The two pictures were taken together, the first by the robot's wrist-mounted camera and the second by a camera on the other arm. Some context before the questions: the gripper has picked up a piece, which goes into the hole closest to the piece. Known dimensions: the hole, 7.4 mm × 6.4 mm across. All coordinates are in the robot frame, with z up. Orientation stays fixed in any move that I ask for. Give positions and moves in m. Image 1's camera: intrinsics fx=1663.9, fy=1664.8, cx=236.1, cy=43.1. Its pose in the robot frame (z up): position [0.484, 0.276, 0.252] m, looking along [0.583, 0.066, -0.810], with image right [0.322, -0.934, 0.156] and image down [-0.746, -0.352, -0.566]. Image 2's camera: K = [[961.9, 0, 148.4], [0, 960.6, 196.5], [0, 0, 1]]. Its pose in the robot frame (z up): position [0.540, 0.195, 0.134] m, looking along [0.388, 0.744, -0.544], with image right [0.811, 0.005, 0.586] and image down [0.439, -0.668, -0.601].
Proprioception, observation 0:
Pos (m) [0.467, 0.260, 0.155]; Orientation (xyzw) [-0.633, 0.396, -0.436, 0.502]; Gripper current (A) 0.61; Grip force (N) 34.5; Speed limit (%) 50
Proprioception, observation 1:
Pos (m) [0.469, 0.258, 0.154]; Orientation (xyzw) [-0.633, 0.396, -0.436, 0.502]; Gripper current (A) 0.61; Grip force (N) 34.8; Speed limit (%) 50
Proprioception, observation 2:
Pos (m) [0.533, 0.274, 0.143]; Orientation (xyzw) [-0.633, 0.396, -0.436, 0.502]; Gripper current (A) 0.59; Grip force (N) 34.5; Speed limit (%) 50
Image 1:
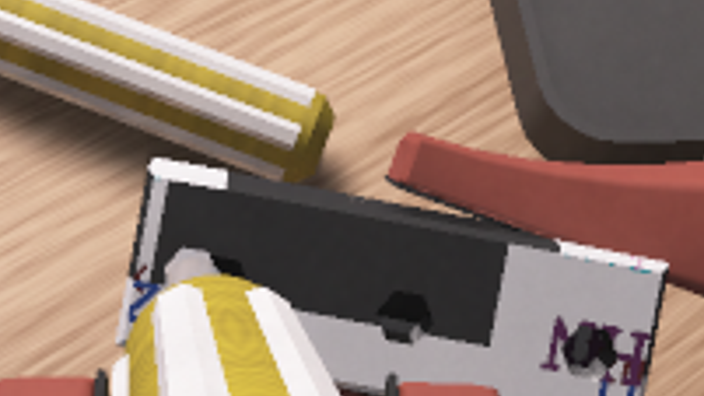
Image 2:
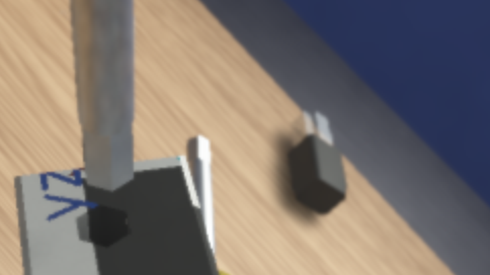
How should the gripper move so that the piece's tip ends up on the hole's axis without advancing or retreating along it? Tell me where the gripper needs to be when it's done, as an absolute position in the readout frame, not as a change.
[0.533, 0.270, 0.142]

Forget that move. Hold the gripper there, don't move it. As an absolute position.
[0.533, 0.274, 0.143]

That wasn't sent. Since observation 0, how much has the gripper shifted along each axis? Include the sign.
[0.066, 0.014, -0.012]

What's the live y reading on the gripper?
0.274
